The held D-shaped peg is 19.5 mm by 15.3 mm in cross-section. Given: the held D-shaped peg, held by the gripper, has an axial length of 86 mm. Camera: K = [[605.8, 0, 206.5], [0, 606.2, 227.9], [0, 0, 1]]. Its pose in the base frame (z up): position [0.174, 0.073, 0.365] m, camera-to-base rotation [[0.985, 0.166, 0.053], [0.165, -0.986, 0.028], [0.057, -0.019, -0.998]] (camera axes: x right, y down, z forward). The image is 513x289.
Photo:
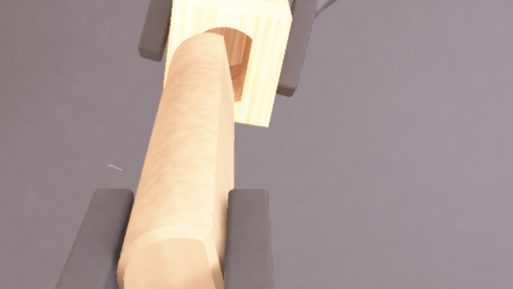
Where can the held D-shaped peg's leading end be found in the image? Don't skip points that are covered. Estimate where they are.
(207, 69)
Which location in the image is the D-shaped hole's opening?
(223, 67)
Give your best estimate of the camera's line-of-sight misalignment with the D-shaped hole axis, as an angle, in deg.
19.5
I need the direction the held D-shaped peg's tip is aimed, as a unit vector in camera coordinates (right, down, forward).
[0.04, -0.57, 0.82]
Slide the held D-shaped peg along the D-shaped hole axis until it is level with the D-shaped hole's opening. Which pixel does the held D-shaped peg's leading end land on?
(208, 65)
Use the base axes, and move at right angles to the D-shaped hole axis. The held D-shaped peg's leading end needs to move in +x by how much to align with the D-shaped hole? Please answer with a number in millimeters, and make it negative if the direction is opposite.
3.9
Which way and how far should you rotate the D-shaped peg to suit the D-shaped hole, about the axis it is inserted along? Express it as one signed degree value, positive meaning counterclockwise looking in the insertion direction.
-19.7°
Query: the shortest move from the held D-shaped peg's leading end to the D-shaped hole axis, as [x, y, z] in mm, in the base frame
[3.9, 0.2, 0.1]
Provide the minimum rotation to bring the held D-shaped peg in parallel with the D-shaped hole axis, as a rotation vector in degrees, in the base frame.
[-1, -1, 0]
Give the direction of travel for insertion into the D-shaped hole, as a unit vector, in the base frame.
[0.00, 0.59, -0.81]
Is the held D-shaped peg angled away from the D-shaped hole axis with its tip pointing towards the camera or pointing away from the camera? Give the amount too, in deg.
0.7° towards
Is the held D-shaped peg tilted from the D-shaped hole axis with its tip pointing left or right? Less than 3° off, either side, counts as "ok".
ok
